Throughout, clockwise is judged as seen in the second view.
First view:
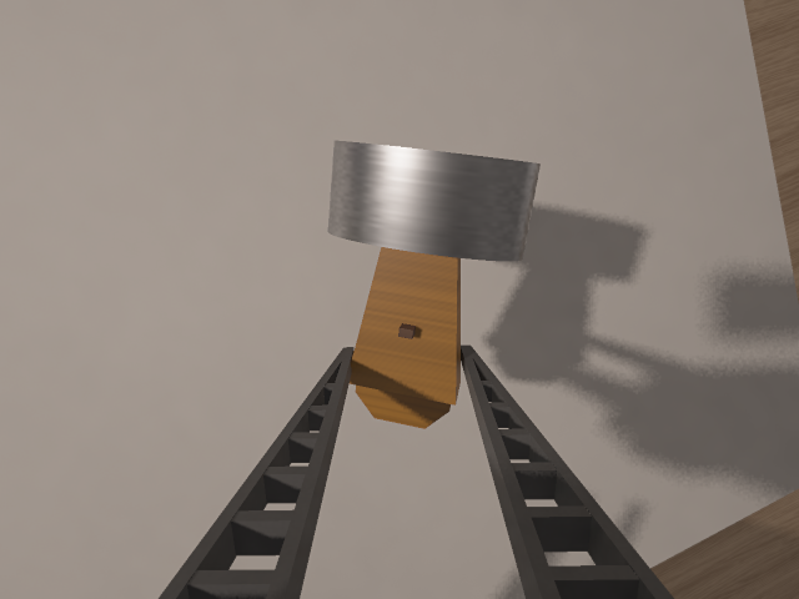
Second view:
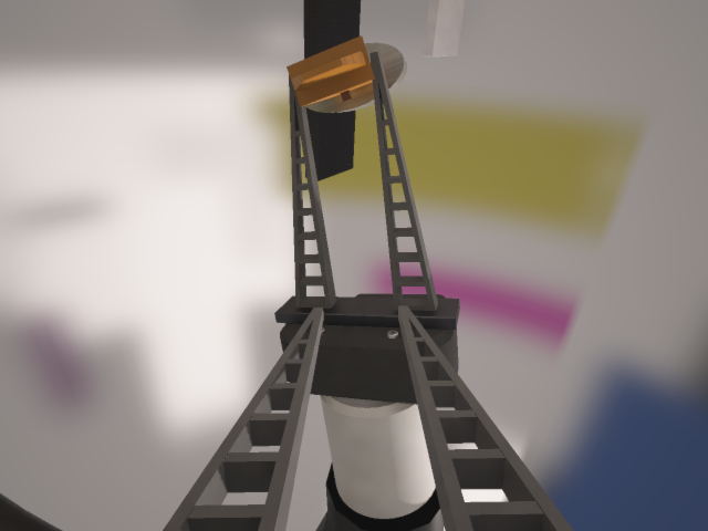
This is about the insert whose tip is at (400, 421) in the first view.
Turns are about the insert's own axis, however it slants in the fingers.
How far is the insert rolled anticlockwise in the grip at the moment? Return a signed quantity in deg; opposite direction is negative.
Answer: 12
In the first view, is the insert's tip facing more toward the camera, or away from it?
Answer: Away
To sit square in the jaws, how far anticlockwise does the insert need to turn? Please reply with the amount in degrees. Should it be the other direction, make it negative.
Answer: -12
